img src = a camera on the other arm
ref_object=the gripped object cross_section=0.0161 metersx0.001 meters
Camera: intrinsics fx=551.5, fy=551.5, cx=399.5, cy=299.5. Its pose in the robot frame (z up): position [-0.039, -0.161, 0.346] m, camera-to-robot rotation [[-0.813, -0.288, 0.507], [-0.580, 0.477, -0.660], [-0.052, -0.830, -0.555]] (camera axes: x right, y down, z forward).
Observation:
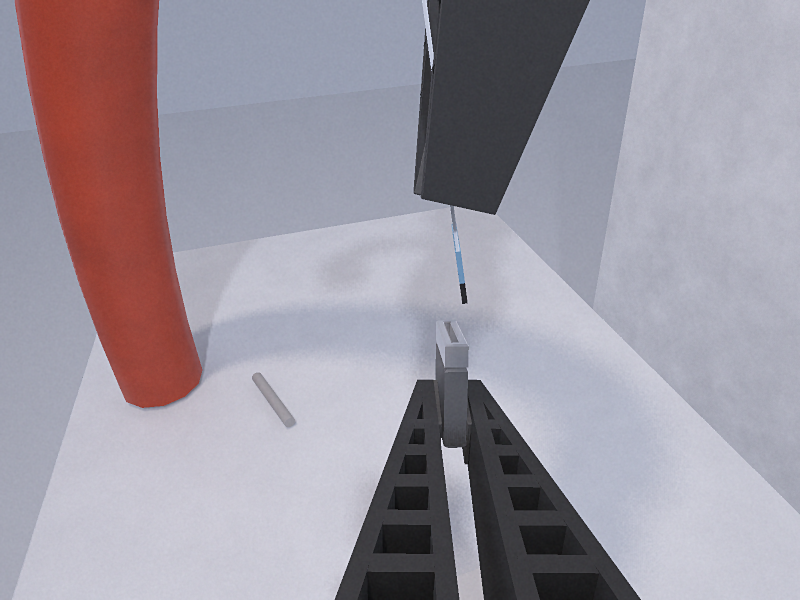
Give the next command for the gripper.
Swing the gripped object's rear end 8° right and 13° farther from the camera, pivoting on its tip. Turn it 5° counterclockwise, as seen from its rear end. Move the gripped object 2.1 mm left and 15.8 mm farther from the camera. Then push it straight in.
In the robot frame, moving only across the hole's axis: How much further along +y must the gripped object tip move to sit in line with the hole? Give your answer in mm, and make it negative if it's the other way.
-11.7
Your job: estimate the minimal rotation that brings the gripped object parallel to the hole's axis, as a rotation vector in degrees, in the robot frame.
[15, 0, -3]
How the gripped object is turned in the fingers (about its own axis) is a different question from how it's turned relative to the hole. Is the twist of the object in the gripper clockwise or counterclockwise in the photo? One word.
clockwise
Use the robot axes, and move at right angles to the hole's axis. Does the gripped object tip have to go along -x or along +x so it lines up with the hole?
+x
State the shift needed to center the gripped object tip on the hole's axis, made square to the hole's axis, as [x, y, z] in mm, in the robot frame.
[9.3, -11.7, -5.7]
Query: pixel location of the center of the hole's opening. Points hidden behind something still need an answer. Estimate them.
[451, 331]
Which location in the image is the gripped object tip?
[462, 285]
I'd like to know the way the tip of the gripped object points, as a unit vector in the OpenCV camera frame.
[0.17, 0.90, 0.41]
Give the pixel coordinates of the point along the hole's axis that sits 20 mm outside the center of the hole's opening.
[452, 243]
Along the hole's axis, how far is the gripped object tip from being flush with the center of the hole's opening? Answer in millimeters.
13.7 mm
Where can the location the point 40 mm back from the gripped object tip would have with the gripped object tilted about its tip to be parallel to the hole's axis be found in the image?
[467, 63]
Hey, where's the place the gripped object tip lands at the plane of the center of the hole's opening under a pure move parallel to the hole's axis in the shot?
[460, 353]
